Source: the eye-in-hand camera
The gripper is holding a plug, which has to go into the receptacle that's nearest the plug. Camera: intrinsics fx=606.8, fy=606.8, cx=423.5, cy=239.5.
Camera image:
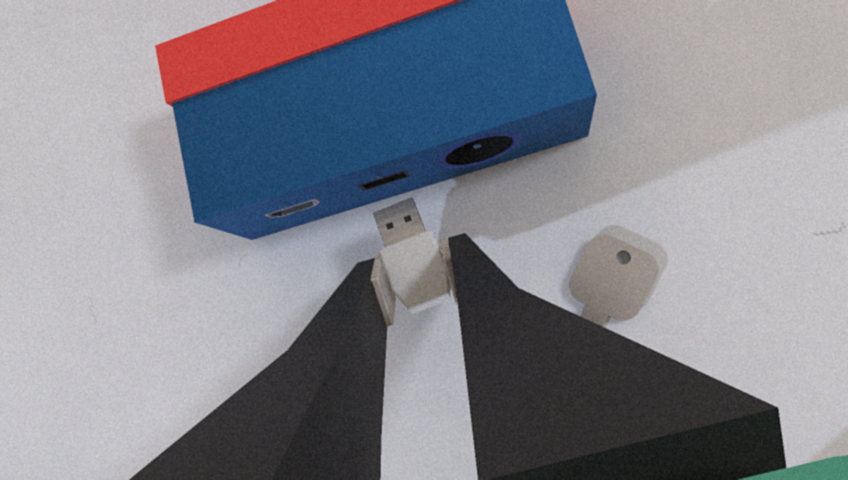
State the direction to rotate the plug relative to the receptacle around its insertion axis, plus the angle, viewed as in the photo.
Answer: counterclockwise, 5°
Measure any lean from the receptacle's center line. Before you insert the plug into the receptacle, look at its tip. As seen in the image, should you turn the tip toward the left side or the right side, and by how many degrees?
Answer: The right side, 5 degrees
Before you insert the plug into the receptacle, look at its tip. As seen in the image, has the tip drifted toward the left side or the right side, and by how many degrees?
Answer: The left side, 5 degrees
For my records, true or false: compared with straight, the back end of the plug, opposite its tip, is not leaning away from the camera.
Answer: True
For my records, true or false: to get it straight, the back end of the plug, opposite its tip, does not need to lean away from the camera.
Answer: False
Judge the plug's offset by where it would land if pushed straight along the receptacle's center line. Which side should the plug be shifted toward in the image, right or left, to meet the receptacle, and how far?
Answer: Left, 1 mm
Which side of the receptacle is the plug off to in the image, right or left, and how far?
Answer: Right, 1 mm
